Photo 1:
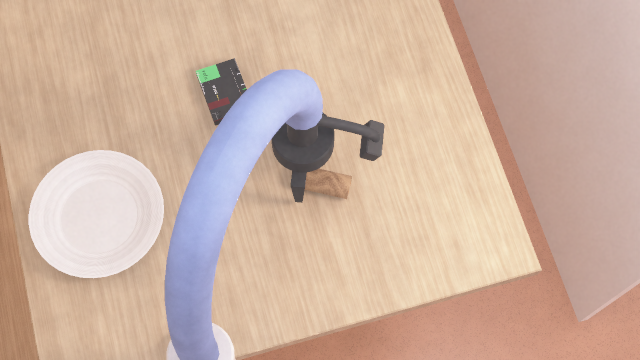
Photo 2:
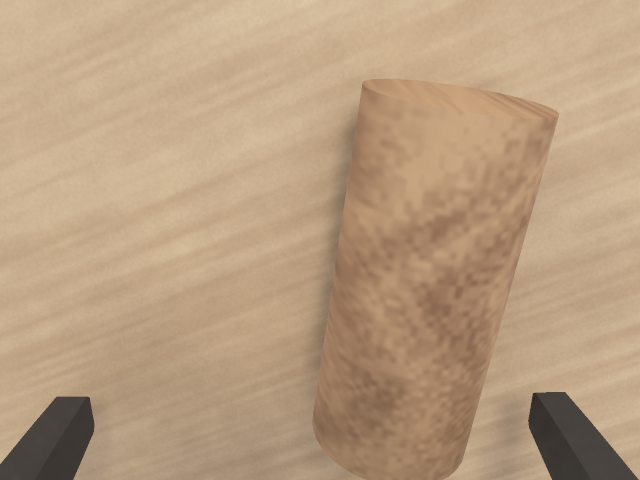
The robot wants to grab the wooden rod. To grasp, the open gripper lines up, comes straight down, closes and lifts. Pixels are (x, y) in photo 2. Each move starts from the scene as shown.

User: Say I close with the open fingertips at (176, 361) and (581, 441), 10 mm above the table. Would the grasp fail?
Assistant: No

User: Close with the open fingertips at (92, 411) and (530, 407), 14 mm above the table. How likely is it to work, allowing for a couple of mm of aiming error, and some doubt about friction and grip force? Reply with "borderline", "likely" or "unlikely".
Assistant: unlikely
